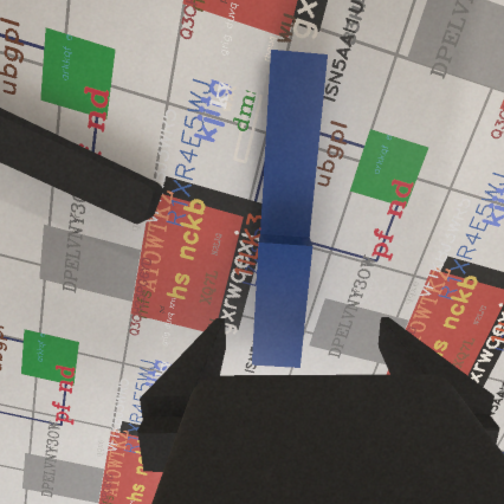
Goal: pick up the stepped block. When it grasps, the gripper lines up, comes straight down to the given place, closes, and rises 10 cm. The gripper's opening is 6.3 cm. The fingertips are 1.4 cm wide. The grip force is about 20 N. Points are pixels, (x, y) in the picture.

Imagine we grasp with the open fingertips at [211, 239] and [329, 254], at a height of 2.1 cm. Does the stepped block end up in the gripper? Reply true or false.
true
